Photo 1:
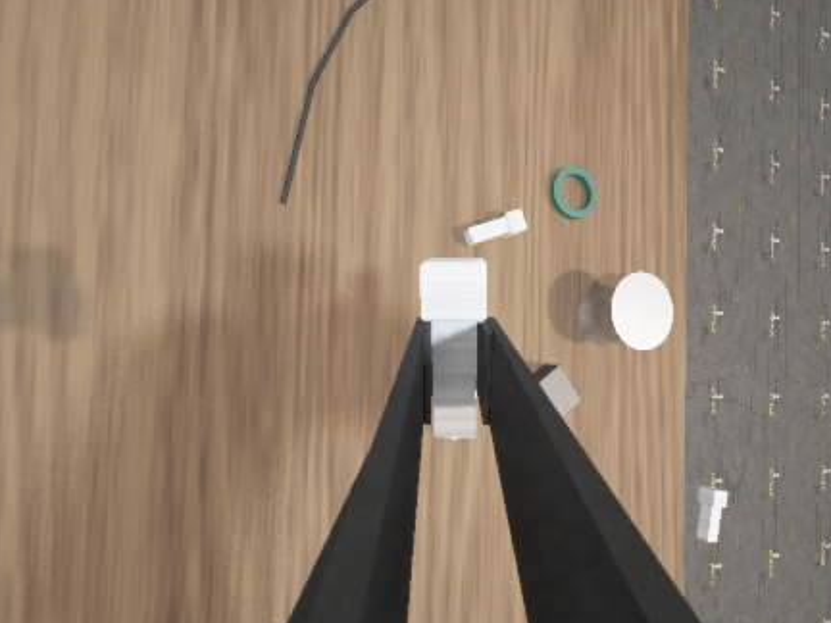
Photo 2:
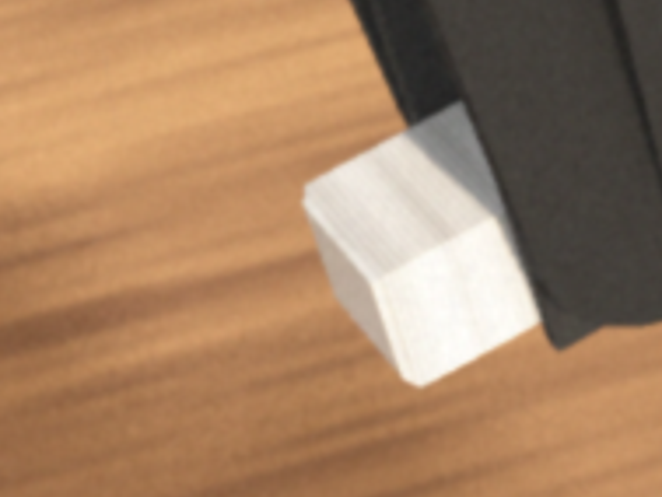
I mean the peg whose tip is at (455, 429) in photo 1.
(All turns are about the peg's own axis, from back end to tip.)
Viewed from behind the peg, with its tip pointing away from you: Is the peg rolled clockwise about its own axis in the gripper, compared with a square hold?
Yes
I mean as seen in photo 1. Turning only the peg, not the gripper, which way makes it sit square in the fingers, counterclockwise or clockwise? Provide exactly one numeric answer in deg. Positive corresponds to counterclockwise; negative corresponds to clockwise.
+4
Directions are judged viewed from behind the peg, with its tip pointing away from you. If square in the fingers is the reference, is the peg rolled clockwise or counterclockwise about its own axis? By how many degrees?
Clockwise, 4°
